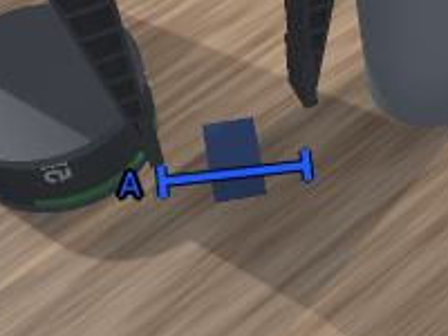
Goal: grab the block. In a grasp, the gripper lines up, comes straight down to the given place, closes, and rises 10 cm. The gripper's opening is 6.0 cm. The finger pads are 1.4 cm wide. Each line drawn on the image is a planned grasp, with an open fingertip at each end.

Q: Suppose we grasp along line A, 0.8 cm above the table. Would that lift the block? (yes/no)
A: yes
